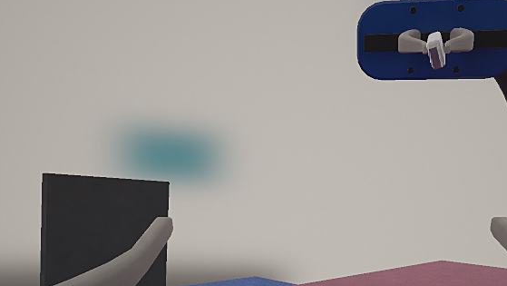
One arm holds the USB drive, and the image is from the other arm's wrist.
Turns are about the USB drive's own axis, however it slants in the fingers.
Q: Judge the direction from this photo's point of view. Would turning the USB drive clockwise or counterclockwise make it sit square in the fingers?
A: Clockwise

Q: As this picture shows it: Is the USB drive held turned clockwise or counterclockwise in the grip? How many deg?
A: 18 deg counterclockwise
